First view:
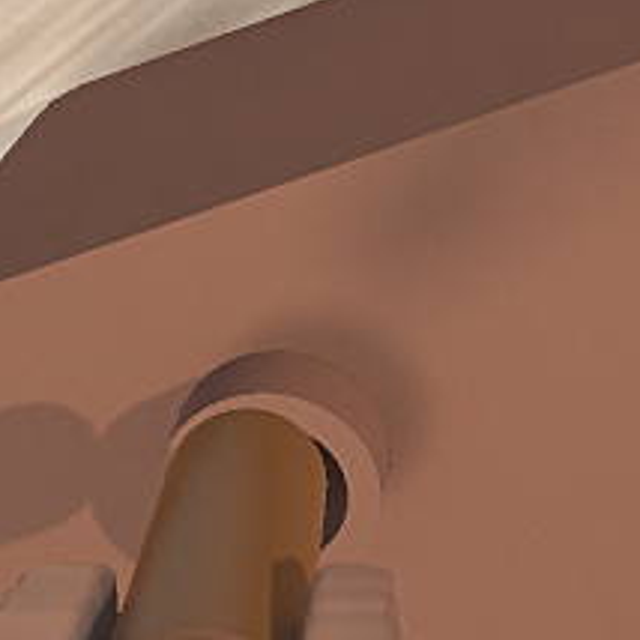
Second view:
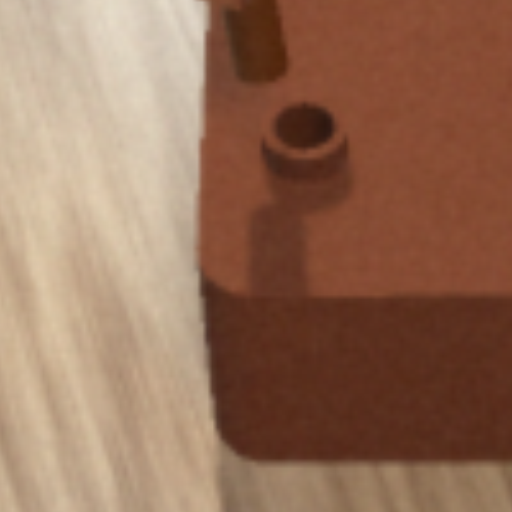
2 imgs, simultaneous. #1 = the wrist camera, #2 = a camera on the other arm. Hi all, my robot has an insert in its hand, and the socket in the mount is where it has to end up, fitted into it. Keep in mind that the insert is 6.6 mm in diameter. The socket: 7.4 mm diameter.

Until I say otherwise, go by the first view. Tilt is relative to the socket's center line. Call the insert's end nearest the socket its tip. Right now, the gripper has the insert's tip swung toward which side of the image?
Left

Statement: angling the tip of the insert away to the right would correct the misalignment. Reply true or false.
true

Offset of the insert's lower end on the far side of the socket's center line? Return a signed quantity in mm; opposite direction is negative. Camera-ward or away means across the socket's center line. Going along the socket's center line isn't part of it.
-5.2

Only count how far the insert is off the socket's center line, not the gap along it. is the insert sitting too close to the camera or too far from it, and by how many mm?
too close to the camera, 5.2 mm

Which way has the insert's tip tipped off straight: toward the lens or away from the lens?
Away from the lens, by 10.2°.
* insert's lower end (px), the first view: (246, 485)
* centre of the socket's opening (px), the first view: (268, 495)
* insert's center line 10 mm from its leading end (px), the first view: (222, 595)
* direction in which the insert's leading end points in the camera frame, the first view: [-0.08, -0.09, 0.99]
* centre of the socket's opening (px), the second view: (304, 126)
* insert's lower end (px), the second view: (261, 67)
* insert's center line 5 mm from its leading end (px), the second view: (254, 33)
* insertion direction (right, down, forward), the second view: [0.06, 0.74, 0.67]
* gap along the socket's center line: 7.9 mm
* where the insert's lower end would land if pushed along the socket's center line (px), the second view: (264, 112)
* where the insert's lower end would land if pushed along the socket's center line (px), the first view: (277, 391)

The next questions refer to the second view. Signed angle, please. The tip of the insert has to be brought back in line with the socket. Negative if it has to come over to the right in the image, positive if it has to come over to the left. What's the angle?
6.1°

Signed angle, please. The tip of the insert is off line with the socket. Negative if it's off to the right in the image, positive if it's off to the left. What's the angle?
-6.1°
